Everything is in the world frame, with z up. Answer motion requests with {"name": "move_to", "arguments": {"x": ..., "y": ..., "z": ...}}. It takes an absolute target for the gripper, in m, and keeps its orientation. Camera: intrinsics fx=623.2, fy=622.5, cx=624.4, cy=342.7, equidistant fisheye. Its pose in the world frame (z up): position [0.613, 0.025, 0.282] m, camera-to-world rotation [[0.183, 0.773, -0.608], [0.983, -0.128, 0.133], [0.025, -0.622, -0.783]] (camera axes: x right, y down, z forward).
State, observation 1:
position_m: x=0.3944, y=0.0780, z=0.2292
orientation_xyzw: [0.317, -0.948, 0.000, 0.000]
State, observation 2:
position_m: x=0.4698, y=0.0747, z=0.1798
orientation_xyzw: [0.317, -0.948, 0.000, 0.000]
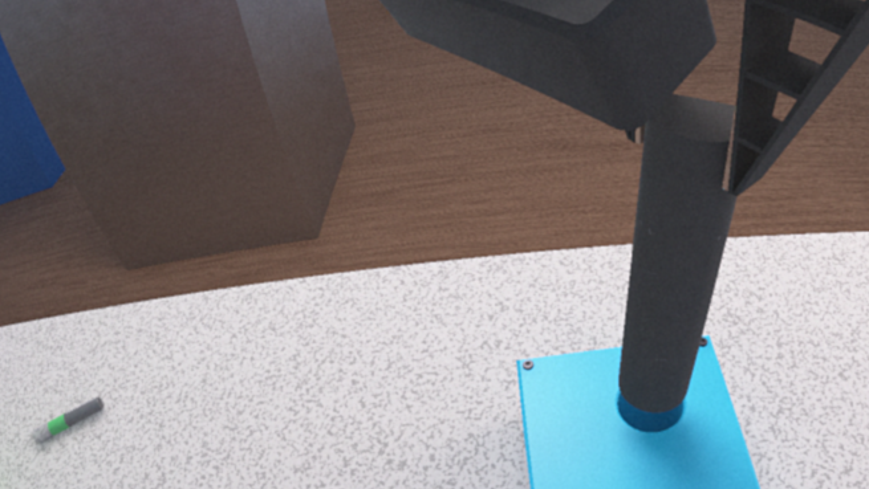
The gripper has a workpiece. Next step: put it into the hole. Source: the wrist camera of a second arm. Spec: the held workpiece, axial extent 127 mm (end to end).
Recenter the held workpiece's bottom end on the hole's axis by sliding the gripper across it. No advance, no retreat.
{"name": "move_to", "arguments": {"x": 0.4677, "y": 0.0751, "z": 0.1798}}

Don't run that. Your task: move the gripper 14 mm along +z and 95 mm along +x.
{"name": "move_to", "arguments": {"x": 0.5648, "y": 0.0747, "z": 0.1938}}

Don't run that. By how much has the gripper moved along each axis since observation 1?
x=0.0754, y=-0.0033, z=-0.0494
